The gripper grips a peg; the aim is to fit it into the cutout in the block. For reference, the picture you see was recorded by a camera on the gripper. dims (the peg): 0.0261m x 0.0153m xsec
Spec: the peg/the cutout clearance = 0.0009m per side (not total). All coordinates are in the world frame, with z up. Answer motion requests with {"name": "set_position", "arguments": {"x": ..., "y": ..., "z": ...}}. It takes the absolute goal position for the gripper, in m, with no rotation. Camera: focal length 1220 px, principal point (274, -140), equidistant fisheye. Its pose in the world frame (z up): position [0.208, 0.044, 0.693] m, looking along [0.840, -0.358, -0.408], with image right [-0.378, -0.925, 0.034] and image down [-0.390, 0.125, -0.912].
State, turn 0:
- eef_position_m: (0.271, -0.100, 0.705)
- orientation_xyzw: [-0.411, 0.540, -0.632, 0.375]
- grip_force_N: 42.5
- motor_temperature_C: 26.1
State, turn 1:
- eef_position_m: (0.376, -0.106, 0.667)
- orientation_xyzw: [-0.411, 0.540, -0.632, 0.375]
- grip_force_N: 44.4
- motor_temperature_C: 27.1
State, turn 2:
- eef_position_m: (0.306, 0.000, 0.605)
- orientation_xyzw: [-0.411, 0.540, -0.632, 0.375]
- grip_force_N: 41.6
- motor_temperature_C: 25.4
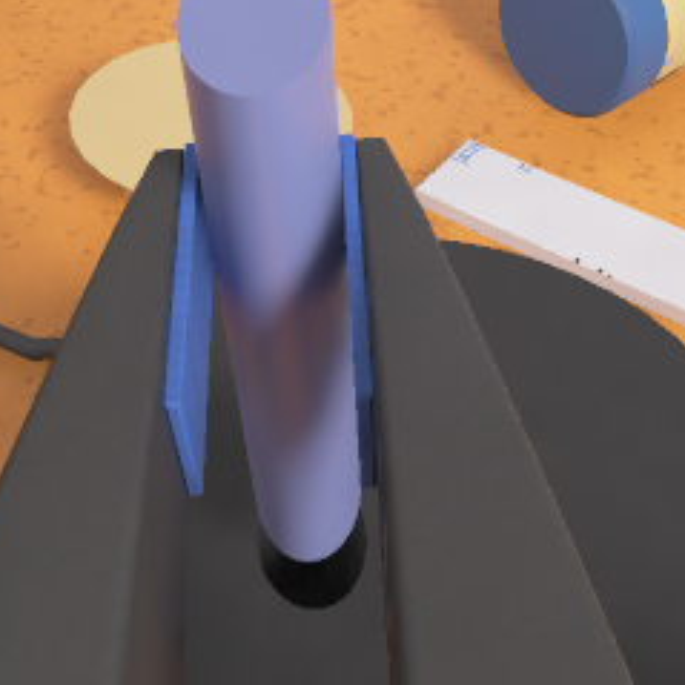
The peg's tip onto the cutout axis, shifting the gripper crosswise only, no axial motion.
{"name": "set_position", "arguments": {"x": 0.308, "y": -0.002, "z": 0.605}}
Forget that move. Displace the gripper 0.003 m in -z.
{"name": "set_position", "arguments": {"x": 0.306, "y": 0.000, "z": 0.602}}
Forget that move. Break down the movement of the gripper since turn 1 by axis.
(-0.070, 0.106, -0.062)
